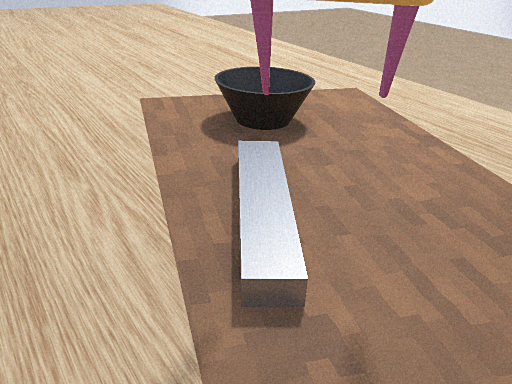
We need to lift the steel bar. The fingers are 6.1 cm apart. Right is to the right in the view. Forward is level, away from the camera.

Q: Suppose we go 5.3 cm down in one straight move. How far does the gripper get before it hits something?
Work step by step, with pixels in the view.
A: Path of the gripper's tip: (324, 94) to (314, 182)
Height above the table: 9.9 cm to 4.5 cm
Nothing is in the way.
Answer: All the way
